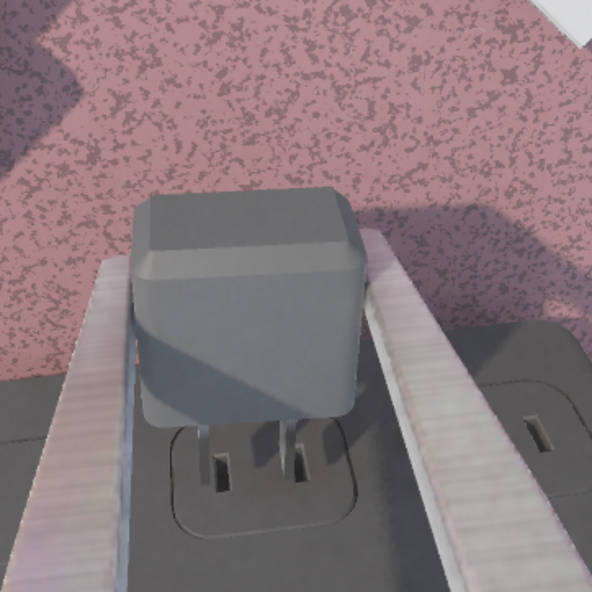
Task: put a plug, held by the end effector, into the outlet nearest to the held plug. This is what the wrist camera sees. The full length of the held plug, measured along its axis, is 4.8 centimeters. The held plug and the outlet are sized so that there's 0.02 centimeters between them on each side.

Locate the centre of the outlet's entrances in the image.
[260, 467]

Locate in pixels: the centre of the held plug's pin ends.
[245, 466]

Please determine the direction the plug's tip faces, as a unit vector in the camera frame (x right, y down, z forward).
[0.01, 0.87, 0.50]

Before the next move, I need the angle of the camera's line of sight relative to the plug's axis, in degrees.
38°

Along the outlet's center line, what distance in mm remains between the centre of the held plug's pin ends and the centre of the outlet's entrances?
7.4 mm

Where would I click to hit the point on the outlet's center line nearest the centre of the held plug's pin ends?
[258, 436]

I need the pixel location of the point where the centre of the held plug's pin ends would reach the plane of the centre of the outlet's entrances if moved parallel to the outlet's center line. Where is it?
[248, 497]

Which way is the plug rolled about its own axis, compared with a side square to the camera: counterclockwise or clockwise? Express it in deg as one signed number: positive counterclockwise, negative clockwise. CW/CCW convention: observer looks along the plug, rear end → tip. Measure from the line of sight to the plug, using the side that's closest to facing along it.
5

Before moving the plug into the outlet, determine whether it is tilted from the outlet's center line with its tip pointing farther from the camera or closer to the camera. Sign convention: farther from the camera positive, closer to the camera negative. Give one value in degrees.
1

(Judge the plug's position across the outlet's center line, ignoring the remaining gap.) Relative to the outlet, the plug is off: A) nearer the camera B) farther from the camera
A

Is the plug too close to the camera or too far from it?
Too close

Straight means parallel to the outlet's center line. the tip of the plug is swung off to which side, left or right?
left

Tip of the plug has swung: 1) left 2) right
1

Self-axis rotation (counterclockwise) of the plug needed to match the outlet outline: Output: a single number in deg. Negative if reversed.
1
